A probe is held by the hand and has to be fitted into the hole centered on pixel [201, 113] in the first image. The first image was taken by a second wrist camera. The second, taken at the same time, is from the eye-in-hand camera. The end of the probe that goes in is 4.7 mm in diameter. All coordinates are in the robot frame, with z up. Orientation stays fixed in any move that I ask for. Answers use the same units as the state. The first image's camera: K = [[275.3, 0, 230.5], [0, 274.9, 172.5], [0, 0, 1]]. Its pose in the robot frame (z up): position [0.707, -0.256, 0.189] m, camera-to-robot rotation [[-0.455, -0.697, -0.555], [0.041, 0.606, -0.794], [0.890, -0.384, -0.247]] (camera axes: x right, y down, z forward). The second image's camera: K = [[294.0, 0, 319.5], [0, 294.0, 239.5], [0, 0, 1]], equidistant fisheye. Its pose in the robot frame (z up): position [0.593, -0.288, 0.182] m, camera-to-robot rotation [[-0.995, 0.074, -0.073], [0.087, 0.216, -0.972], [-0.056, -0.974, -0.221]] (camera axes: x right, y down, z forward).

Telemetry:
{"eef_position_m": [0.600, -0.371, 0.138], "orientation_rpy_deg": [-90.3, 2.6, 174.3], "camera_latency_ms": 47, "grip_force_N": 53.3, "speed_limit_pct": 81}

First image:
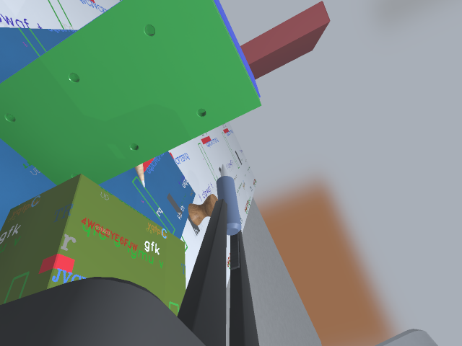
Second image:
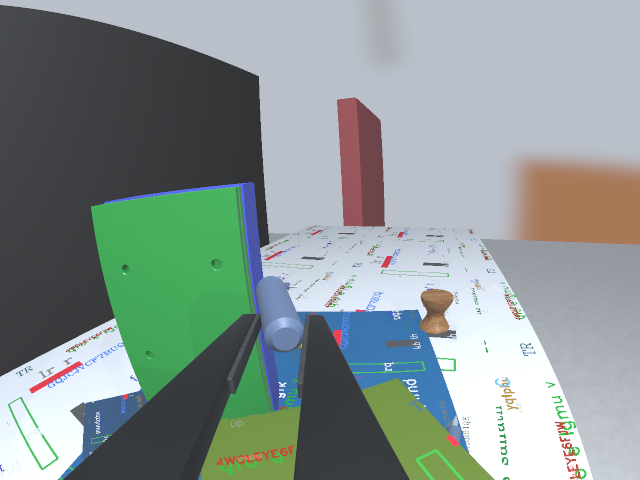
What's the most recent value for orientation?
[-90.3, 2.6, 174.3]

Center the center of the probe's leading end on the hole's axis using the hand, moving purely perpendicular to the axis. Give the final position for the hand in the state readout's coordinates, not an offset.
[0.630, -0.371, 0.137]
